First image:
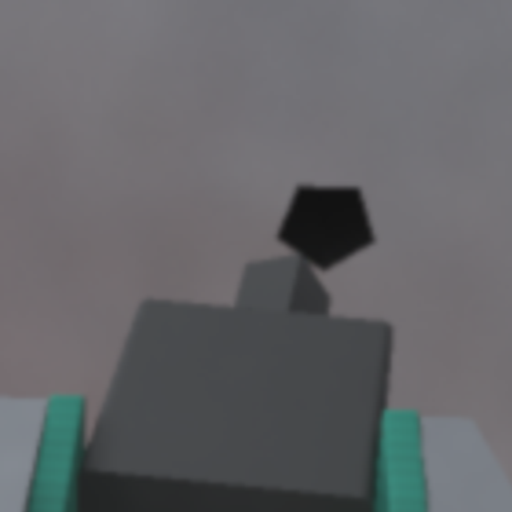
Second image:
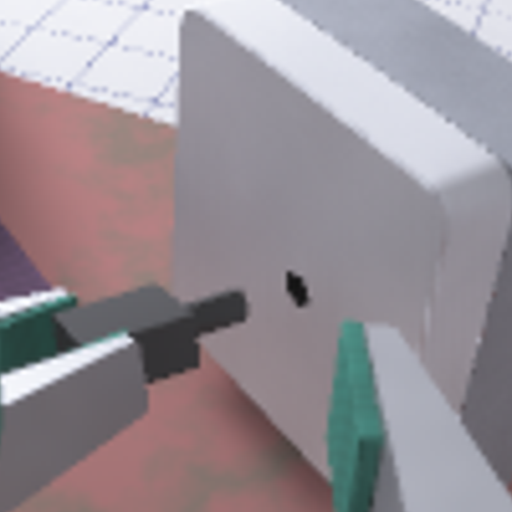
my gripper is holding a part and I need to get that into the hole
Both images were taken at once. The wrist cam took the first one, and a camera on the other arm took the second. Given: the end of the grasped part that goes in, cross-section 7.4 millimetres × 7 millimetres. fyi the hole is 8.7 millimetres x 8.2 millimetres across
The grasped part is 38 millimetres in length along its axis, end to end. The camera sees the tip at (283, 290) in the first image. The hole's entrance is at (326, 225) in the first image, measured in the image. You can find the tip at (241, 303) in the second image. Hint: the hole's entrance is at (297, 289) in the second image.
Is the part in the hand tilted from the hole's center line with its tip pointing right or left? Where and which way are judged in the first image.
Right
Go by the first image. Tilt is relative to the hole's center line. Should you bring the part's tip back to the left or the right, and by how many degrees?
The left, 6°
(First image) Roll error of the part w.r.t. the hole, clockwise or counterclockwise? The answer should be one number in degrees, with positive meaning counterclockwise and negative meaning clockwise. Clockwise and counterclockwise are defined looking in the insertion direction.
17
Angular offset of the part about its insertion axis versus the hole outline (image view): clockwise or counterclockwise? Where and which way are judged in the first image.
counterclockwise
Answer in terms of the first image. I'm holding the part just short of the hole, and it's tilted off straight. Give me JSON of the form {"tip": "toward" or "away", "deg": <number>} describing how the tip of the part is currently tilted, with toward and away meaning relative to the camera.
{"tip": "away", "deg": 2}
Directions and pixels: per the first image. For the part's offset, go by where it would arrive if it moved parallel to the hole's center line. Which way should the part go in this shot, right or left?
It should go right.
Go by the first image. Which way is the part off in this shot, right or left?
It's off to the left.
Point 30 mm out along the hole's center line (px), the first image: (331, 415)
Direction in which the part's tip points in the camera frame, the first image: [0.10, -0.54, 0.84]
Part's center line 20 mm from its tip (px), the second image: (154, 331)
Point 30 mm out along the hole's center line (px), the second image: (176, 340)
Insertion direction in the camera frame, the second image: [0.83, -0.36, 0.42]
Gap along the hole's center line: 11.8 mm
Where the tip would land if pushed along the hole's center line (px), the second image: (287, 284)
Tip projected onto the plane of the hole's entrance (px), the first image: (284, 223)
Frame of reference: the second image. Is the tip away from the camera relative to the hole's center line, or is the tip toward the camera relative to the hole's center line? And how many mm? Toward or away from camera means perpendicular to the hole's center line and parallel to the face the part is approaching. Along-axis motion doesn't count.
Away, 3.0 mm
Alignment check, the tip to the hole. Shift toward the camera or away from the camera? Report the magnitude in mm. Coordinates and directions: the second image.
Toward, 3.0 mm
